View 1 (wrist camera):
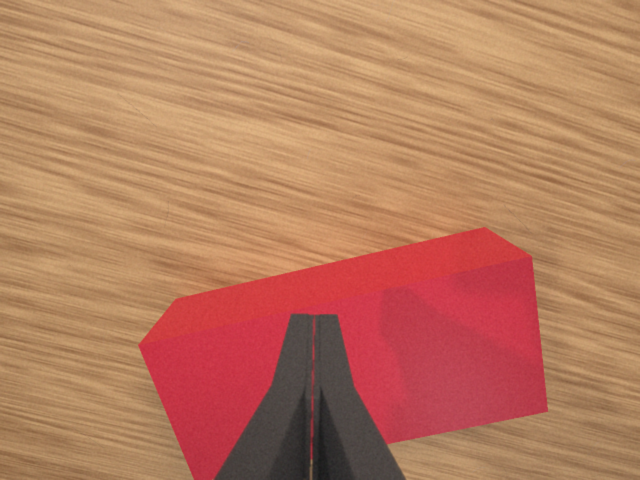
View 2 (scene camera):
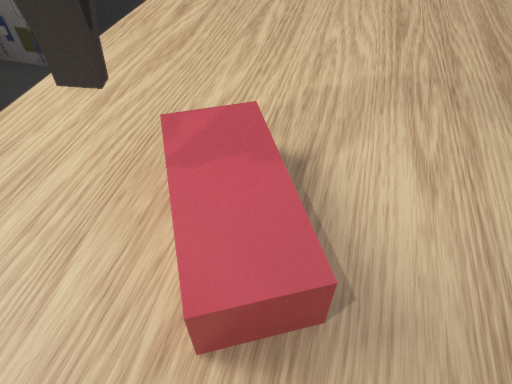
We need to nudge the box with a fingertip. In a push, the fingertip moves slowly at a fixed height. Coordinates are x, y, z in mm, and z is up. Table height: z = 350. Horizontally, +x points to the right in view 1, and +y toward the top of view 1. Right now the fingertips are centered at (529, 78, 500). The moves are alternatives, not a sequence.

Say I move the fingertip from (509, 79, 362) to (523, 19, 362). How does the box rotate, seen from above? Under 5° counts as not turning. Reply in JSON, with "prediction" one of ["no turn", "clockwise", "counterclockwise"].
{"prediction": "counterclockwise"}

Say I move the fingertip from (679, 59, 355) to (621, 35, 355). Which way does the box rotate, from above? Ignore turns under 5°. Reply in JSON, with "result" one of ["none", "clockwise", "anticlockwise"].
{"result": "none"}

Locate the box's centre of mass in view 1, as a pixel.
(345, 350)

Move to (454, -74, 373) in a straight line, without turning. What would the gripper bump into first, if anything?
The box

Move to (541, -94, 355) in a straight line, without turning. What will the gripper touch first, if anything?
The box

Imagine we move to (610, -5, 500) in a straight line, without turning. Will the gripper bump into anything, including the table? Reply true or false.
false

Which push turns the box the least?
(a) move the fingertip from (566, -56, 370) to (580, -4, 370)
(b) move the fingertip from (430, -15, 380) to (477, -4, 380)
(b)

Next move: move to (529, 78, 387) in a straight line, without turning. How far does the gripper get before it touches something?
All the way

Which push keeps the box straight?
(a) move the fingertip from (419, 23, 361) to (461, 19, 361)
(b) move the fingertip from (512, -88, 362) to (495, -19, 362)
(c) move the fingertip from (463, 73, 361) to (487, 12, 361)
(a)

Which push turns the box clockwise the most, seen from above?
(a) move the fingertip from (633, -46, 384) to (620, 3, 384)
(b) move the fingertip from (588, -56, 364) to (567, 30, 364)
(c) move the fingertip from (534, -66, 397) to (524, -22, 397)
(c)

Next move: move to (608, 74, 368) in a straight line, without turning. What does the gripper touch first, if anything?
The box
